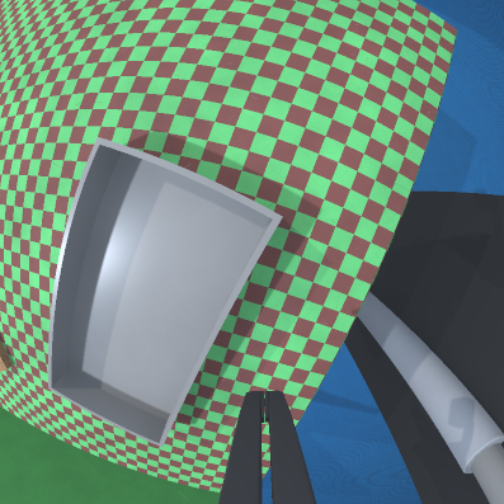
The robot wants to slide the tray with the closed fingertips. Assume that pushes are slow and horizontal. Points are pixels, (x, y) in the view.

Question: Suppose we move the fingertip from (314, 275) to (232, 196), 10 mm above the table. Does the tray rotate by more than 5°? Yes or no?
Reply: Yes
